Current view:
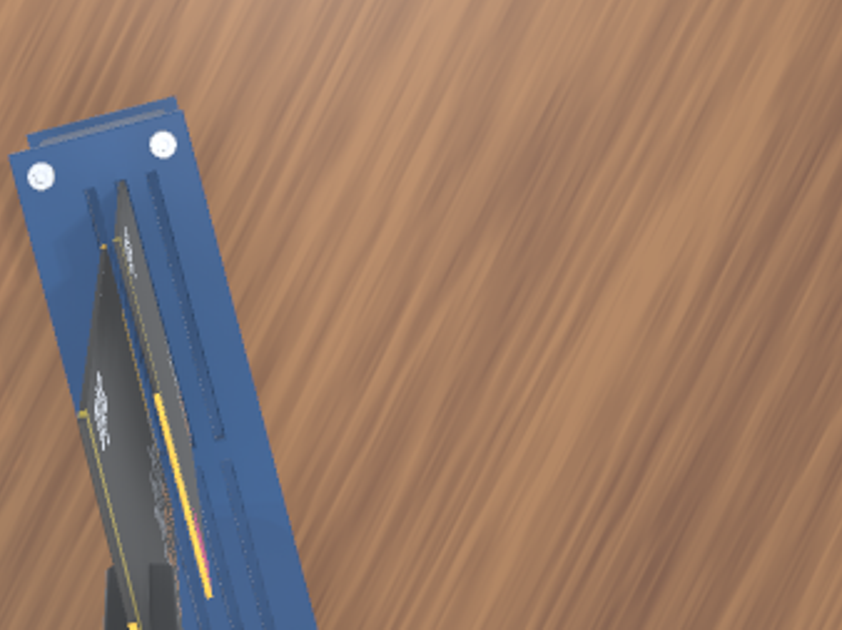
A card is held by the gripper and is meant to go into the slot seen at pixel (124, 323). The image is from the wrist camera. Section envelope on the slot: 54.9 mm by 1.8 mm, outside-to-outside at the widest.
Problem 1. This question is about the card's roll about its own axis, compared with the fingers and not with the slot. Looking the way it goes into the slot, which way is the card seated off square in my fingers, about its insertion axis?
Counterclockwise

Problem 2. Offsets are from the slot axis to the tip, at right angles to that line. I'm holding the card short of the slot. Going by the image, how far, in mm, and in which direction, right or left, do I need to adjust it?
2.5 mm, left

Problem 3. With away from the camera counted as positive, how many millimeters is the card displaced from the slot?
10.0 mm

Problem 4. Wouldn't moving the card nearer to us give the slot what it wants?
Yes
